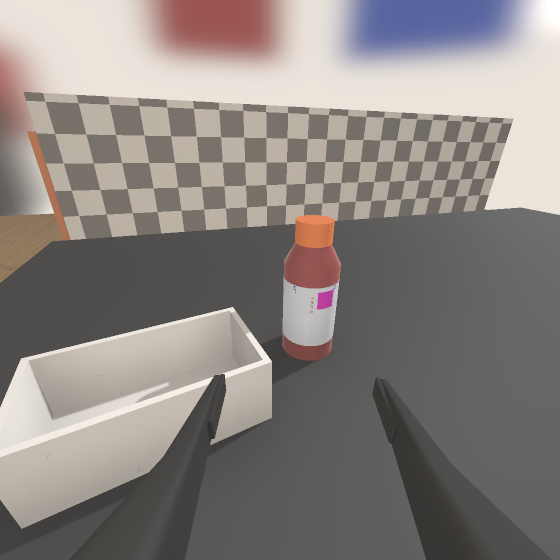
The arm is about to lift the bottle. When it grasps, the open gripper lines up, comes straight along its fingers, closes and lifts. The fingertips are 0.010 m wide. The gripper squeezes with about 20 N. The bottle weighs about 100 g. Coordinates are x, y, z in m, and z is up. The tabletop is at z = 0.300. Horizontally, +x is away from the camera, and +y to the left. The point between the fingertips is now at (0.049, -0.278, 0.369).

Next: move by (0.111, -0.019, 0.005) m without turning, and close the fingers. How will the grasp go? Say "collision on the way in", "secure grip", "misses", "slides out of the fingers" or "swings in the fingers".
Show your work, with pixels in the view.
Open fingertips: (274, 268) and (356, 270)
Their height above the table: 0.074 m
Way in: clear.
The fingers overlap it by 0.019 m from their tips.
Width at the pads: 0.042 m
Once gripped, the pads press on it about 10° from head-on.
Weight: about 100 g
Center of mass: (309, 295)
The pads can hold that.
Answer: secure grip

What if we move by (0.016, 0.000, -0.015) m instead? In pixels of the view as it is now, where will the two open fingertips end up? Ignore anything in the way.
(233, 381) and (359, 384)

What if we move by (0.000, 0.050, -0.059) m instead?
(137, 465) and (259, 469)
